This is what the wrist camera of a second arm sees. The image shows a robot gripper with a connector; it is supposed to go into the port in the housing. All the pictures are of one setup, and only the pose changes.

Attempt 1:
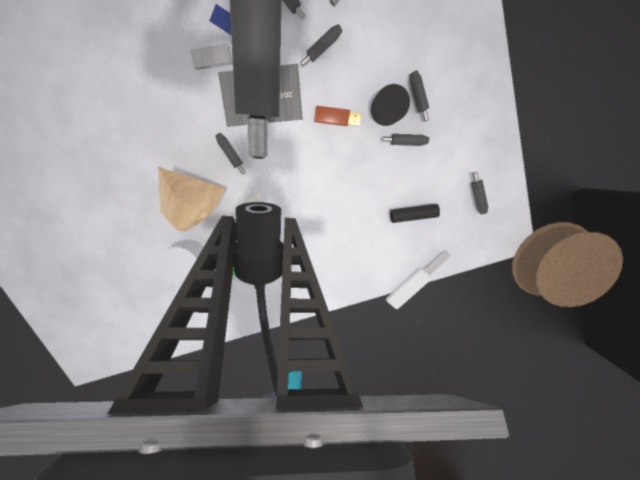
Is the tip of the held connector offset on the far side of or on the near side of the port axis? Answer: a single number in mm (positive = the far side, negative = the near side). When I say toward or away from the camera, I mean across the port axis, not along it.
0.0

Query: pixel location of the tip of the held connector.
[258, 157]

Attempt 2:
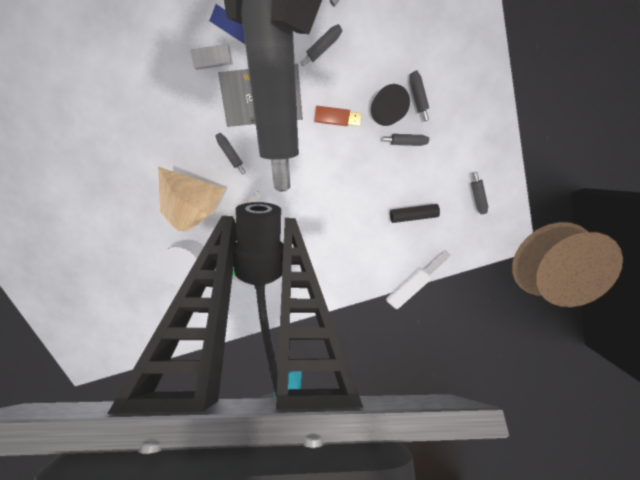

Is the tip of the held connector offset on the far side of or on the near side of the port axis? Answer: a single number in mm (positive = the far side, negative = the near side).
3.4

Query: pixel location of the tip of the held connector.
[282, 189]

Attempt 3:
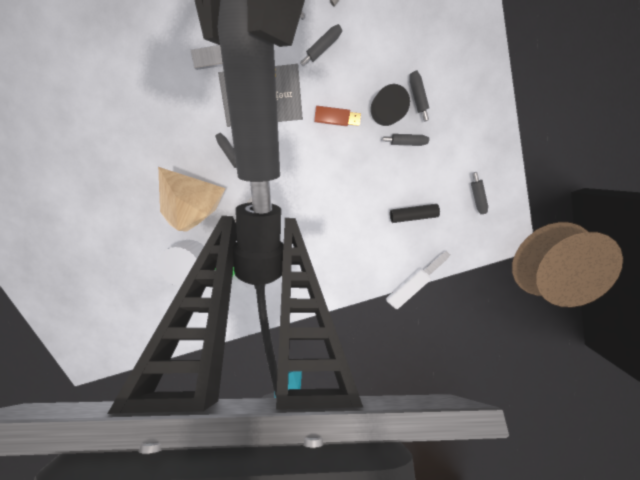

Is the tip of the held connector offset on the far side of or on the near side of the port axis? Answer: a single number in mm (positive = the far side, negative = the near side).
-4.2

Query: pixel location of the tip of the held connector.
[262, 212]

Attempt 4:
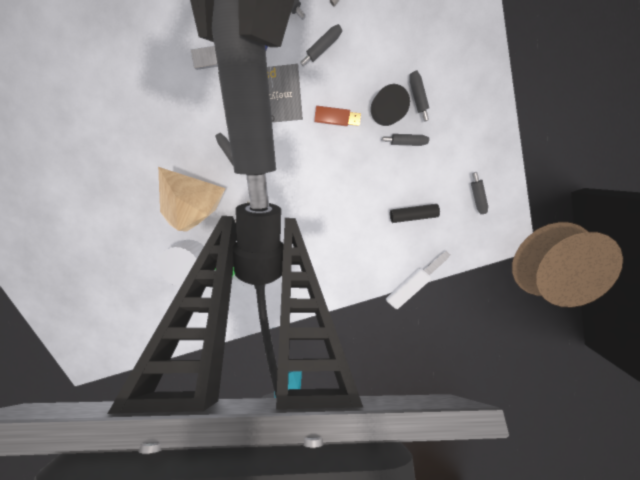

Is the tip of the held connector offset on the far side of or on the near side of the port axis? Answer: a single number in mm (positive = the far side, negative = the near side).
-3.7

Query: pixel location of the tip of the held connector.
[260, 208]

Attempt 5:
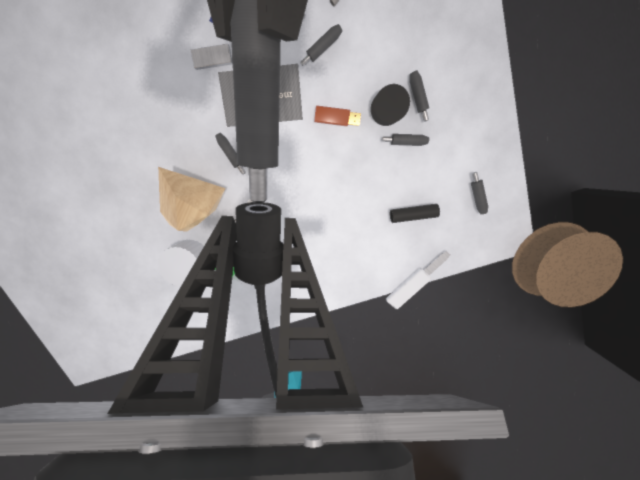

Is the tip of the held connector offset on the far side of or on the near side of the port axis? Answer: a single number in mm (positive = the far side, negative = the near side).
-0.1

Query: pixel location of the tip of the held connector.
[258, 201]
